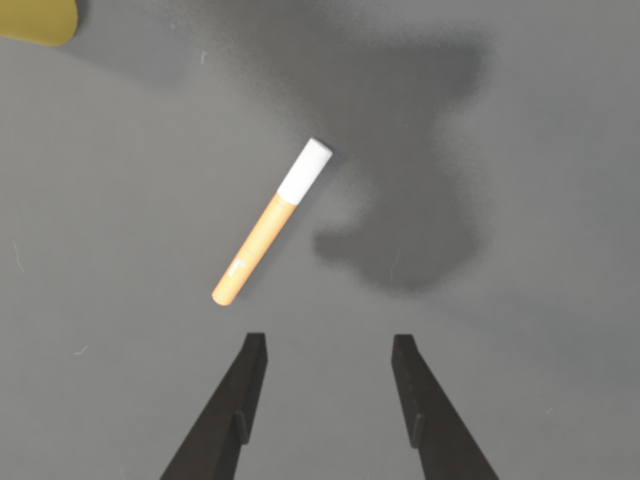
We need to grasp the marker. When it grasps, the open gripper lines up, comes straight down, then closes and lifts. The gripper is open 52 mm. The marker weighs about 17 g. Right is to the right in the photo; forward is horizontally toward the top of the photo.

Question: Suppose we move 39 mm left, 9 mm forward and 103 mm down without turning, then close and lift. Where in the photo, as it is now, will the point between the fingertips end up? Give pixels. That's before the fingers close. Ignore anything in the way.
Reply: (275, 229)

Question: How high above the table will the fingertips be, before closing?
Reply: 3 mm

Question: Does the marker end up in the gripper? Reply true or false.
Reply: true

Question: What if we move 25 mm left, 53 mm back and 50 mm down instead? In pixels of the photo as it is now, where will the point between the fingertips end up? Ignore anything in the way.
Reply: (290, 350)

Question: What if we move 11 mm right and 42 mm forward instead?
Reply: (361, 259)

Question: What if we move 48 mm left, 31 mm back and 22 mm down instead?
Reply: (239, 357)
